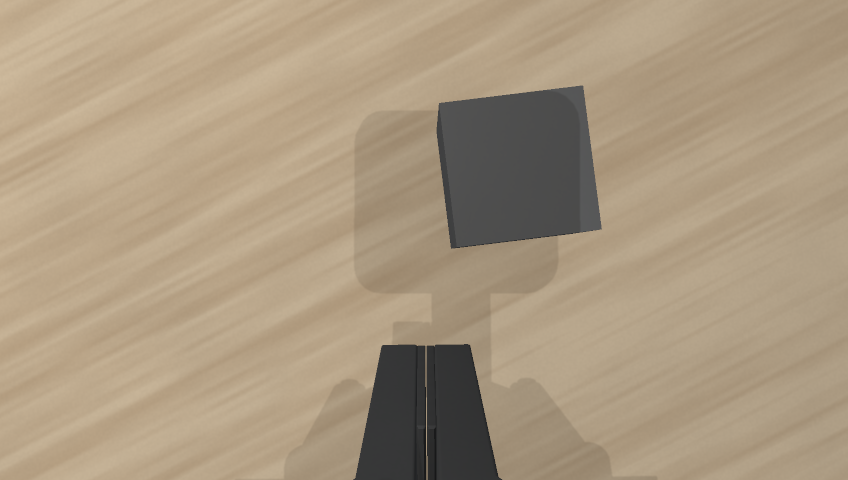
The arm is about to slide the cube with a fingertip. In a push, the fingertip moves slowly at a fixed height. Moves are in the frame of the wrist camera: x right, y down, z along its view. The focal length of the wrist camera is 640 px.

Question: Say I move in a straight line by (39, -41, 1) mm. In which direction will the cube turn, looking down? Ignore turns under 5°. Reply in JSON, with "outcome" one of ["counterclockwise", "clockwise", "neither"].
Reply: {"outcome": "counterclockwise"}
